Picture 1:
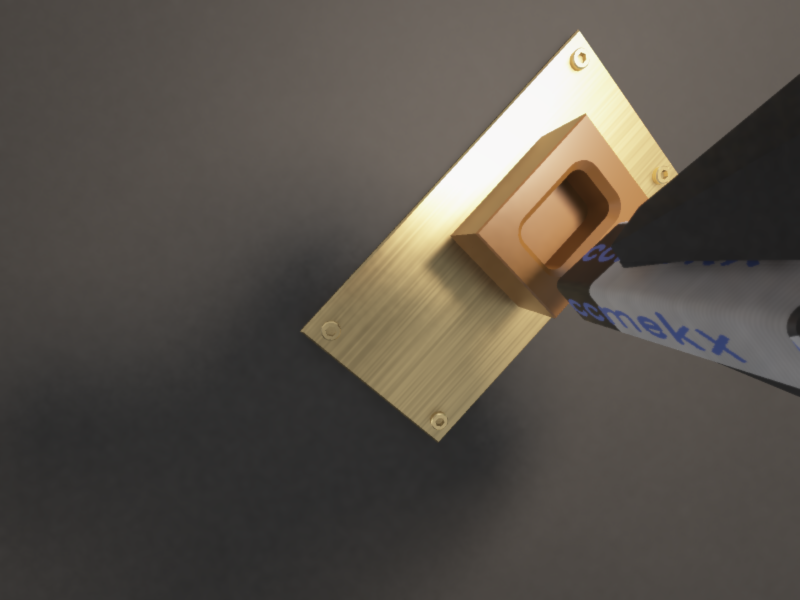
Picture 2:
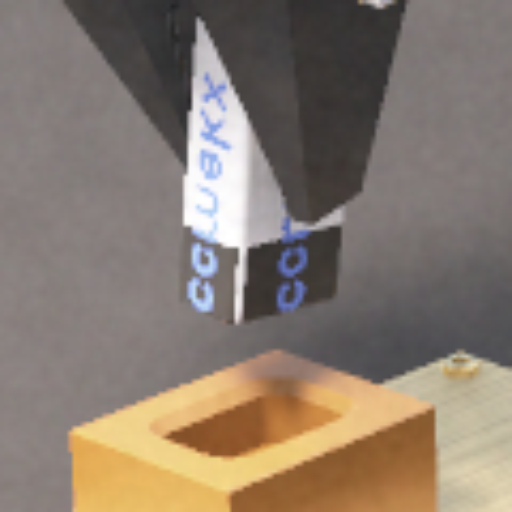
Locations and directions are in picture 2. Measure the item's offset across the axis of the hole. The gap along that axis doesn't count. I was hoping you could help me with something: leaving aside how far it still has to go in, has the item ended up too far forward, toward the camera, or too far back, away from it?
back

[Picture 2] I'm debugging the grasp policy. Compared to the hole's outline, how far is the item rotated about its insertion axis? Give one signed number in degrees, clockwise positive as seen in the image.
3°

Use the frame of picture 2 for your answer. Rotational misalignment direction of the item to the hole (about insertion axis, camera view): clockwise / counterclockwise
clockwise

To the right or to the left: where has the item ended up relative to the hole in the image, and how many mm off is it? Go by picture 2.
To the right, 1 mm

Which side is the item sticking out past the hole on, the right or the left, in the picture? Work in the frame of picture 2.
right

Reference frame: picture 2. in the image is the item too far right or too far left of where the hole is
too far right

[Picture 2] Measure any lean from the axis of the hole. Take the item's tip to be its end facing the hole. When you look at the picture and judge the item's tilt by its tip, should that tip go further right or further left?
The tip should go further right.
